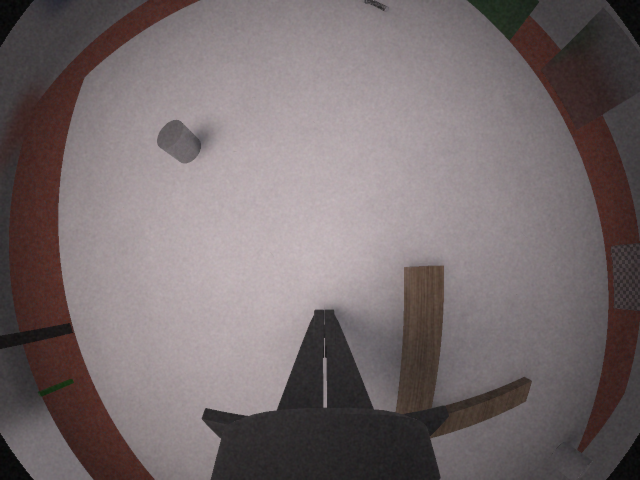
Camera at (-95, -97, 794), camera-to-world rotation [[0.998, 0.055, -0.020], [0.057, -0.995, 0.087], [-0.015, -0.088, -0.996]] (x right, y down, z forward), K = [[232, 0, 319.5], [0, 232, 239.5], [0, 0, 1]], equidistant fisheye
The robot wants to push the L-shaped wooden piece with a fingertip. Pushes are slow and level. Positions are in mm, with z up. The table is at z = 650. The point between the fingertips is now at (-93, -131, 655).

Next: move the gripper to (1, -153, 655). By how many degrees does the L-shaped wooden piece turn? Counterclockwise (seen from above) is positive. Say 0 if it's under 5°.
-18
